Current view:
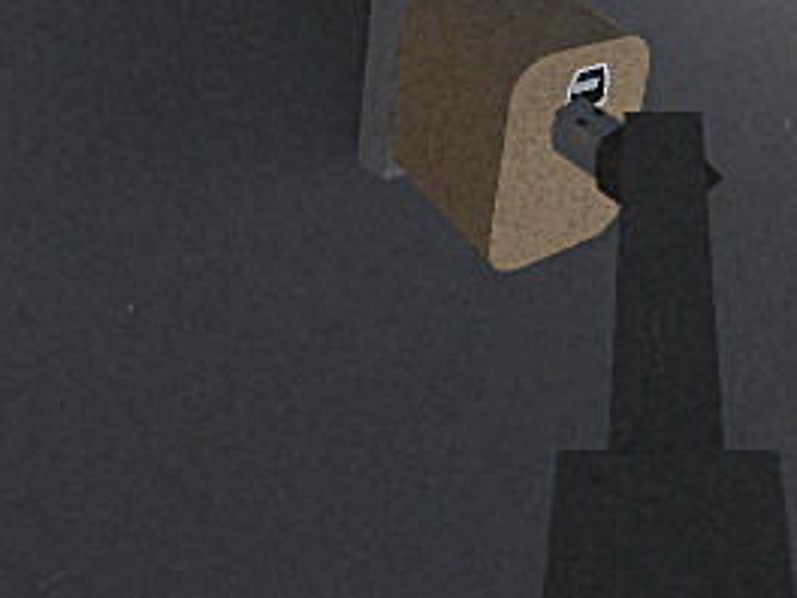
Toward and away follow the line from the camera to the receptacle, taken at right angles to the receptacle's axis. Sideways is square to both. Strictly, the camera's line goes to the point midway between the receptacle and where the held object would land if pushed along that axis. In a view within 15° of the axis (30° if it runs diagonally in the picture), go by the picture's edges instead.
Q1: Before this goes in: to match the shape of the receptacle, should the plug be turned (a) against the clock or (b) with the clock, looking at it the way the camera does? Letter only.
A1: b
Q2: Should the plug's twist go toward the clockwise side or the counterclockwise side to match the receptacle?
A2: clockwise
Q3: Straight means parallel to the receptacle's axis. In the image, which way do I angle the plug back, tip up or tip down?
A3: Tip up
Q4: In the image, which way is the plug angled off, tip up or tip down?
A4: Tip down
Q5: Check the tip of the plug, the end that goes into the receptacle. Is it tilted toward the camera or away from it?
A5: Toward the camera
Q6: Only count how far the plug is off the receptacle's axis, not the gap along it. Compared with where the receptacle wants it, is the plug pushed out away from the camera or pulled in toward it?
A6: Pulled in
